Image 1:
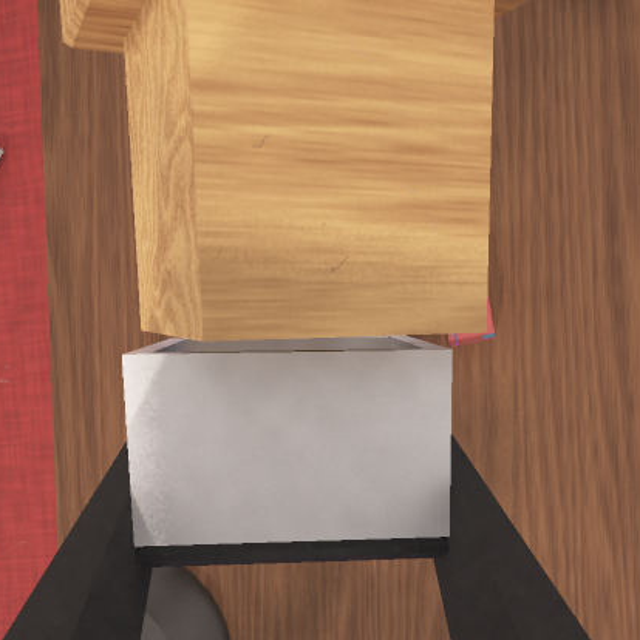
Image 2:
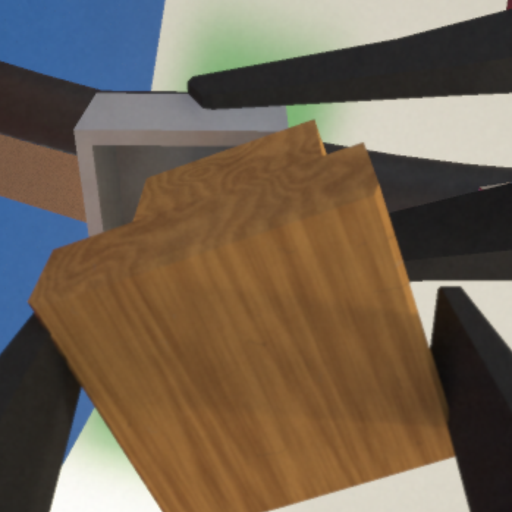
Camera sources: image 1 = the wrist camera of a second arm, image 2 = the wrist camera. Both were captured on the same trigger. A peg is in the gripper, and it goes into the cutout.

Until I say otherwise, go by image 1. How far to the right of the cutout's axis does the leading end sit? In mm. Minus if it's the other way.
+1.6
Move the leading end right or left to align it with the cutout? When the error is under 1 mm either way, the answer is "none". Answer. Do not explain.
left
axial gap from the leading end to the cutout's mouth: 2.4 mm
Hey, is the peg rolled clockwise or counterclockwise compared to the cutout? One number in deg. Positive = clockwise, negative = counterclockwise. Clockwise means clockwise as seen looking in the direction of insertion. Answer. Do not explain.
-20.2
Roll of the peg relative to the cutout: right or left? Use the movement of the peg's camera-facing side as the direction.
right
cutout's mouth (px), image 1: (289, 343)
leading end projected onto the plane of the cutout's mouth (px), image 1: (300, 349)
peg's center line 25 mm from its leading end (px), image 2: (262, 284)
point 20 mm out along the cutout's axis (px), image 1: (285, 206)
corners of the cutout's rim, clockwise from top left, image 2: (92, 145), (273, 146), (273, 299), (112, 300)
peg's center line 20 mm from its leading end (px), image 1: (296, 174)
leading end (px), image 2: (261, 225)
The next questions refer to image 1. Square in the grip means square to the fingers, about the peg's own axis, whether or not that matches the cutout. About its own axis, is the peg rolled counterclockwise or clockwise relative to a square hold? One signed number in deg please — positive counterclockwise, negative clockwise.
+20.2
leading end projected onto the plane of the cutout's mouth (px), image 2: (261, 221)
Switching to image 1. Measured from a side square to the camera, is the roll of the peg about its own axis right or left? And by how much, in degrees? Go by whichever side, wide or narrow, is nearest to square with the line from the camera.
21.0° right
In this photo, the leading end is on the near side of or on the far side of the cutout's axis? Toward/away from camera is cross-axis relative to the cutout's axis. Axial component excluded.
near side
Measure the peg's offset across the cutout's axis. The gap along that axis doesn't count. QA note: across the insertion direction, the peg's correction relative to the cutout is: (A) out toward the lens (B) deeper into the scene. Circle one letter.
B
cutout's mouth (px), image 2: (188, 227)
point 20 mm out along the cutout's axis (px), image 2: (180, 273)
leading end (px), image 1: (299, 331)
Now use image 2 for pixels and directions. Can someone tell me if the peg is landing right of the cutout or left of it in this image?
It's landing right of it.
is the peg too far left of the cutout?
no
